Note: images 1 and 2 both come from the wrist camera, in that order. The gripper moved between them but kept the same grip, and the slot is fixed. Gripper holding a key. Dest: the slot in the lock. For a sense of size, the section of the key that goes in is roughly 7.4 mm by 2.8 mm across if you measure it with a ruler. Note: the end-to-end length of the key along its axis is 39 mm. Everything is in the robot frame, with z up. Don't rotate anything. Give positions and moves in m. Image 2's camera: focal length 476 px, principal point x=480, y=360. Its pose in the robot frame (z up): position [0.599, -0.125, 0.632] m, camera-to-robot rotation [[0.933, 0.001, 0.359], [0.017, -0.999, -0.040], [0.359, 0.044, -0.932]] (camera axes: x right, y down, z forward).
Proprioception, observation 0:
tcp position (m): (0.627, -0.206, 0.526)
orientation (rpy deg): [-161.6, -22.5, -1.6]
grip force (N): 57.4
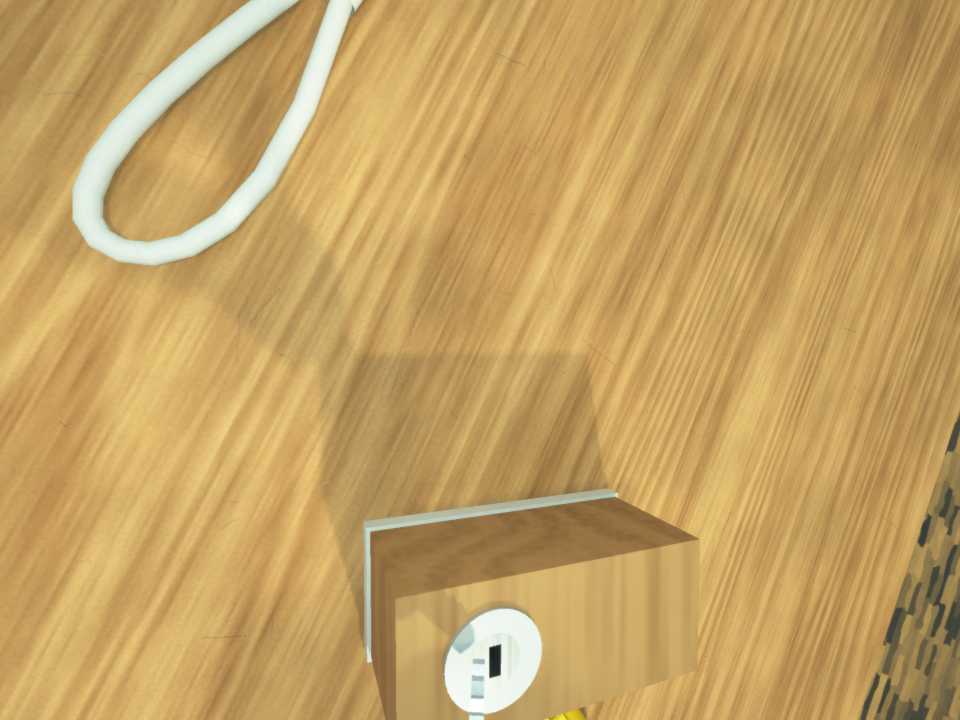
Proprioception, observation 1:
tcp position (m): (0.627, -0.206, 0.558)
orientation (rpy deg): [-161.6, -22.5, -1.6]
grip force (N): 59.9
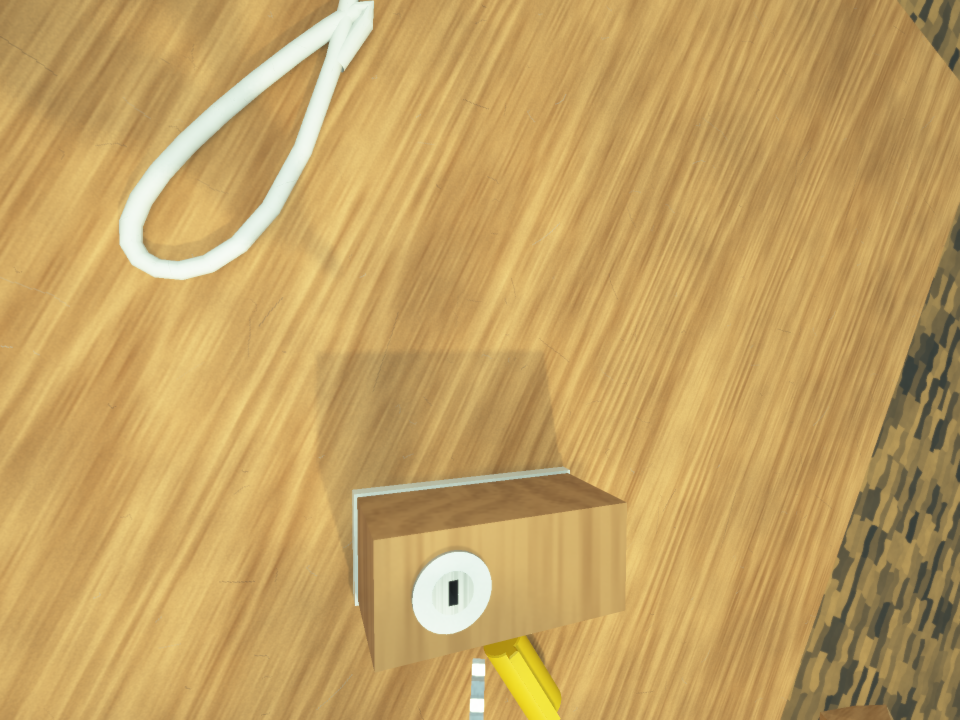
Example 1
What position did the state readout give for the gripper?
(0.627, -0.206, 0.558)
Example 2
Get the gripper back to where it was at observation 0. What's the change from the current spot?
(0.000, 0.000, -0.032)
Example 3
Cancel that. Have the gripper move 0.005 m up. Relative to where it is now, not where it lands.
(0.000, 0.000, 0.005)
